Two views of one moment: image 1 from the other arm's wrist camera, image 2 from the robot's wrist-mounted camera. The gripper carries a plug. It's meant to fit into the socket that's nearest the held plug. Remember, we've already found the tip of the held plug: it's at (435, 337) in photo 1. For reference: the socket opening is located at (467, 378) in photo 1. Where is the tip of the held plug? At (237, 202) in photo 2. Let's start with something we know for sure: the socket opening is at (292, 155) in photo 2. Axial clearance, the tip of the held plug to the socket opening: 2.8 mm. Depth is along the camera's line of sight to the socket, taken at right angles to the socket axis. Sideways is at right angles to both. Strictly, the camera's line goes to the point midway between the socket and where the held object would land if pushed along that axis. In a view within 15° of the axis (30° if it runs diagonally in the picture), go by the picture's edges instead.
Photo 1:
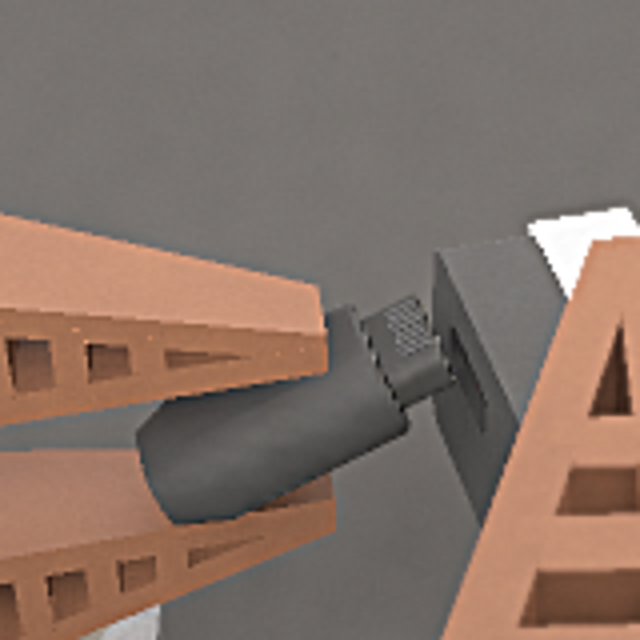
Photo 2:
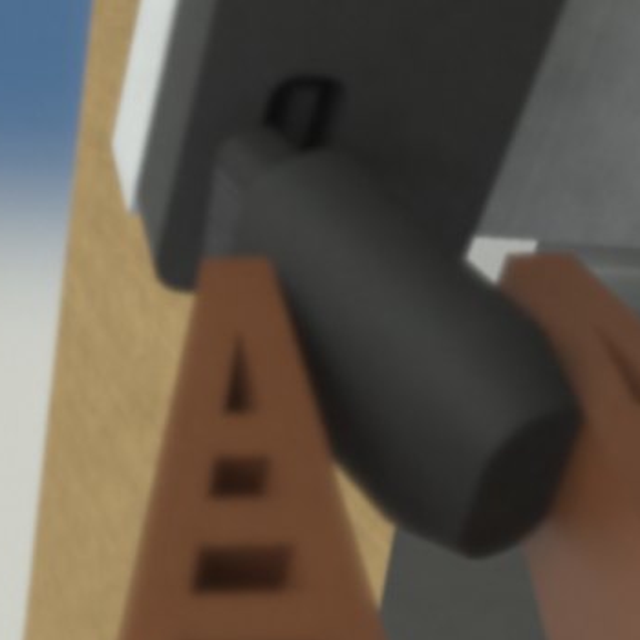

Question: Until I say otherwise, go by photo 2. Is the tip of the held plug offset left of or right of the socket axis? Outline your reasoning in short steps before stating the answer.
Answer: Leading end at (237, 202), socket at (292, 155)
Gap along the axis ≈ 2.8 mm
Pushed straight in, it lands at (231, 182)
Its miss has a component of 66.6 px left
Scale that way ≈ 12.97 px/mm
Offset = 66.6 / 12.97 = 5.1 mm
So: Left

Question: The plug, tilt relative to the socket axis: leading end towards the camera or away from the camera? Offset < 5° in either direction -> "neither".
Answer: Towards

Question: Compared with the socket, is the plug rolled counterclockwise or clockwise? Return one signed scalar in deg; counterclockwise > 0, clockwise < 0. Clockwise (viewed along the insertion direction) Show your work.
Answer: Across its leading end, its midline runs from (206, 211) to (268, 193)
Matched to the socket, that would run from (207, 207) to (267, 197)
So it's rolled about 6° counterclockwise
So: 6

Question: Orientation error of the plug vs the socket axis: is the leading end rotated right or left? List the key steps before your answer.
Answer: Leading end at (237, 202)
30 mm back along its center line: (478, 443)
If it were straight, that would be at (321, 461)
The difference has a component of 155.8 px right
At about 15.76 px/mm, that's 155.8 / 15.76 = 9.9 mm
Its tail end leans asin(9.9 / 30) = 19° that way, so its leading end points left
So: Left
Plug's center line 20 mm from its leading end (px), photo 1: (273, 419)
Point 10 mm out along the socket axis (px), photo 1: (379, 394)
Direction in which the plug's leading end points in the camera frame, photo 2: [-0.42, -0.63, 0.66]
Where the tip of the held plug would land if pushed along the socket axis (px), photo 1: (460, 332)

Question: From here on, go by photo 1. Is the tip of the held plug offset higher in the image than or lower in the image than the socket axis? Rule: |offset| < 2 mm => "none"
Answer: Higher

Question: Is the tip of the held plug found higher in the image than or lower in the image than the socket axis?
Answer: Higher
